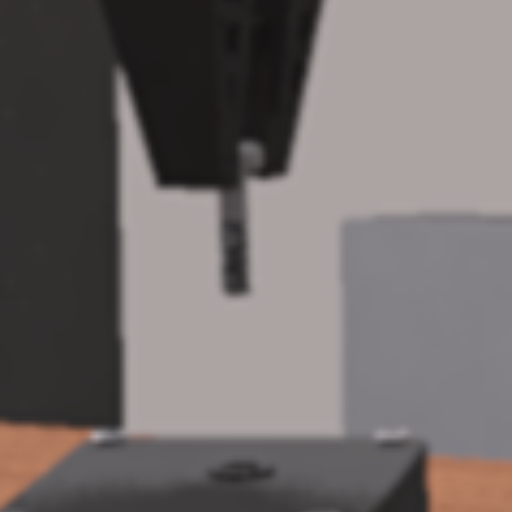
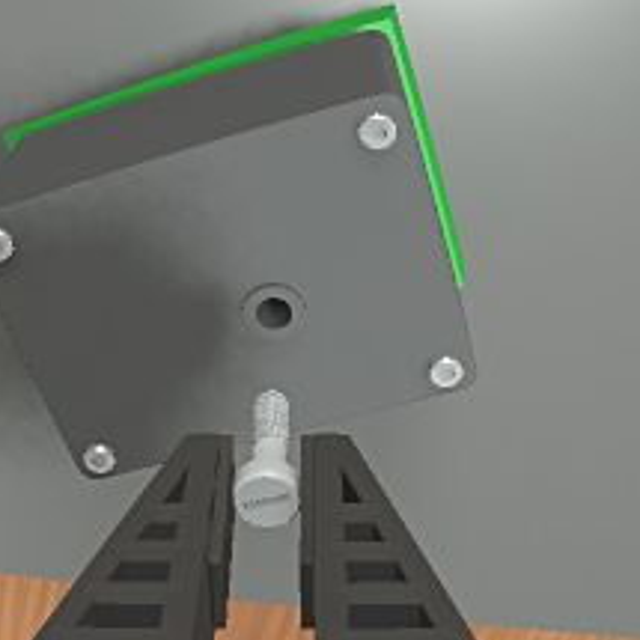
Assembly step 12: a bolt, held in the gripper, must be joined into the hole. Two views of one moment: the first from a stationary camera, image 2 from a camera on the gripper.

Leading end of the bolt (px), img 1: x=235, y=293
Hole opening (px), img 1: x=241, y=466
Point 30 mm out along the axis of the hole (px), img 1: x=234, y=283
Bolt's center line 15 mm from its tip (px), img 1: x=232, y=201
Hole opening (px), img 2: x=273, y=313
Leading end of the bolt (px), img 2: x=271, y=404
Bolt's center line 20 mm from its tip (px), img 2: x=267, y=485
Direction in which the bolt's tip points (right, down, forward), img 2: [0.00, -0.60, 0.80]
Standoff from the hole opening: 28 mm
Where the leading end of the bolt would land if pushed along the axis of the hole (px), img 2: x=276, y=313
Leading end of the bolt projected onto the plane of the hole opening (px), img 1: x=242, y=465
